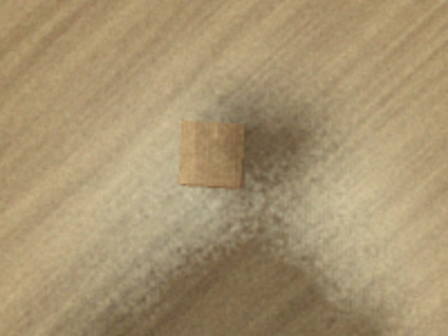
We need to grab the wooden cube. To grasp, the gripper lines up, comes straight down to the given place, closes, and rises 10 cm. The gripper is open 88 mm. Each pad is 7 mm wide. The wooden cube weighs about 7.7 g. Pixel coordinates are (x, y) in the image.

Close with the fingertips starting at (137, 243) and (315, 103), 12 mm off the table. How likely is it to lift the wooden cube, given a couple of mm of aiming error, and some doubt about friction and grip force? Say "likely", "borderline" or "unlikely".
unlikely
